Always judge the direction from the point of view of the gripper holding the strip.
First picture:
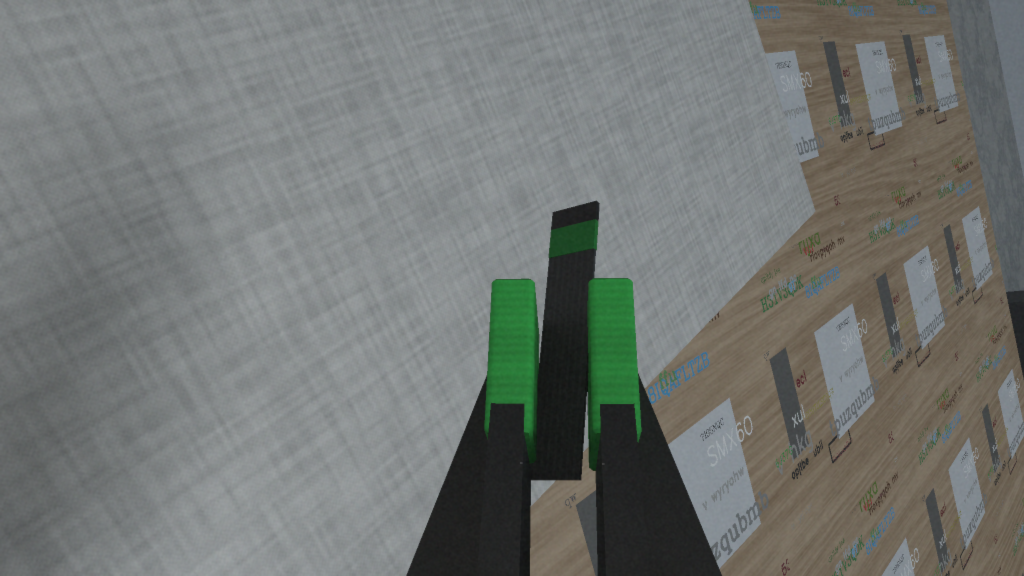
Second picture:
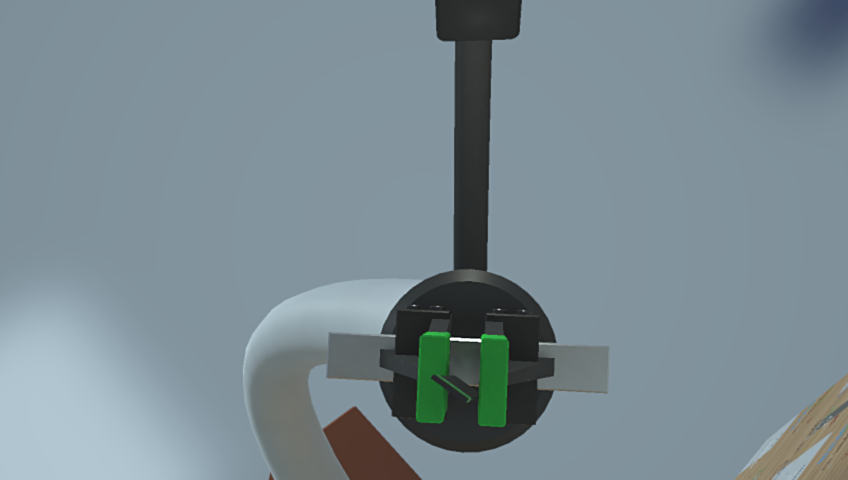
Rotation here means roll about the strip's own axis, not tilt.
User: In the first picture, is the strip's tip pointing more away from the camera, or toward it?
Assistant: away
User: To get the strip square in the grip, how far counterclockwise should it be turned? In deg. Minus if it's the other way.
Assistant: -32
